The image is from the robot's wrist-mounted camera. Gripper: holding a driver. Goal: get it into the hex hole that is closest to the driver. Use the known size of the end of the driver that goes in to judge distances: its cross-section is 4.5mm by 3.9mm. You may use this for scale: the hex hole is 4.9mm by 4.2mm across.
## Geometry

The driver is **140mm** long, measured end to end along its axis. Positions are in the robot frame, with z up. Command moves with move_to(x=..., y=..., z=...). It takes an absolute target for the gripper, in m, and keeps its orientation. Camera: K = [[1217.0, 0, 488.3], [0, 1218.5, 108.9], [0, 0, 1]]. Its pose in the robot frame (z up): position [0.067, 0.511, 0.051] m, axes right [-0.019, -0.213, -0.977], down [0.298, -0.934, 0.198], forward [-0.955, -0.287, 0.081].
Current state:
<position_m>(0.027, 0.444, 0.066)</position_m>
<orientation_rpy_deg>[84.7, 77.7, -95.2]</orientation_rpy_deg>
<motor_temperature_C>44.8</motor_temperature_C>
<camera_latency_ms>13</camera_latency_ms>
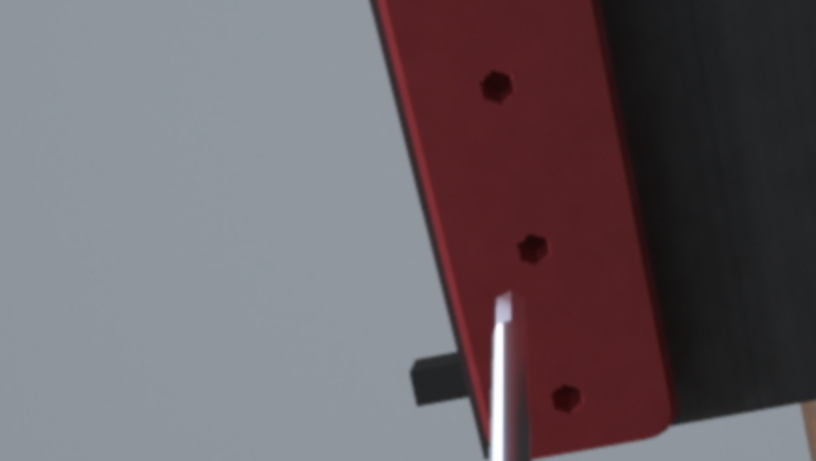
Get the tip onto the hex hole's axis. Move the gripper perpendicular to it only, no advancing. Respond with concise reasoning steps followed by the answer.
Now at (0.027, 0.444, 0.066)
Move by (0.000, 0.002, -0.004)
x: 0.027 + 0.000 = 0.027
y: 0.444 + 0.002 = 0.446
z: 0.066 - 0.004 = 0.062
Final answer: move_to(x=0.027, y=0.446, z=0.062)
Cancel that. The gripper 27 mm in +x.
move_to(x=0.054, y=0.444, z=0.066)
